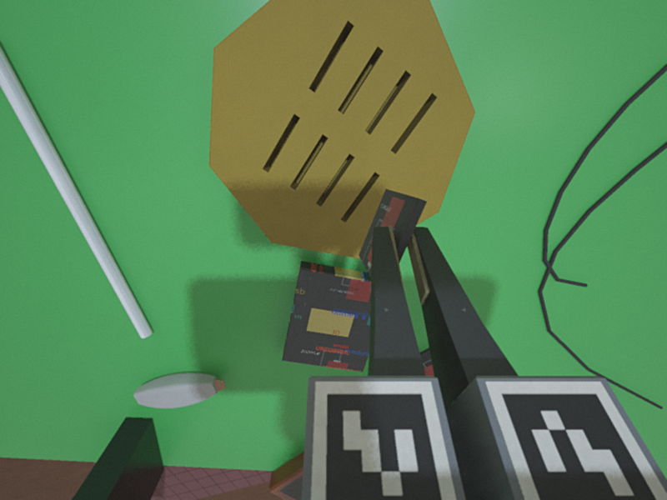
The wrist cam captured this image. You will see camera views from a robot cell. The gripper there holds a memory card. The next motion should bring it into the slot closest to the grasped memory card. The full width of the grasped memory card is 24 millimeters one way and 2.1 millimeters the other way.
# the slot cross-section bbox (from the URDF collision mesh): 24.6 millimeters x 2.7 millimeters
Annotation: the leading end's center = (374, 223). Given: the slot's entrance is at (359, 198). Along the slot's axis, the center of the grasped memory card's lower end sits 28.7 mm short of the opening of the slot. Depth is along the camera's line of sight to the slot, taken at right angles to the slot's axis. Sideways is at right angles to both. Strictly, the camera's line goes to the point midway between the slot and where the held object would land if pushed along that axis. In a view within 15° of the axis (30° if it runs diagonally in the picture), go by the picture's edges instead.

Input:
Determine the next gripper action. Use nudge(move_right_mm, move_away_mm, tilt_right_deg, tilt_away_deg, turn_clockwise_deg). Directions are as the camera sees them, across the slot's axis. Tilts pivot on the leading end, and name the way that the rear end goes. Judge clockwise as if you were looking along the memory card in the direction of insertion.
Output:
nudge(-1.2, -2.0, -6, 7, 13)
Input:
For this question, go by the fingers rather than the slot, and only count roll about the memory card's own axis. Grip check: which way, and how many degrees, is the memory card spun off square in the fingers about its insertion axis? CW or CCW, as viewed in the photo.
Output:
CW 21°
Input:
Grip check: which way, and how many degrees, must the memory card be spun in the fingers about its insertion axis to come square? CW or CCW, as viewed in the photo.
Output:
CCW 21°
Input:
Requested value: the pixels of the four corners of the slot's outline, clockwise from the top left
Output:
(374, 171), (380, 175), (345, 222), (340, 219)
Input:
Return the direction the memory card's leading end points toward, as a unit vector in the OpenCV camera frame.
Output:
[-0.07, -0.26, 0.96]
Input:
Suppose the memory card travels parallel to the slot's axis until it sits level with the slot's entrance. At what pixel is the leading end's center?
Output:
(364, 201)
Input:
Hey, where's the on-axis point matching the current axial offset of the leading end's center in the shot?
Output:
(368, 220)
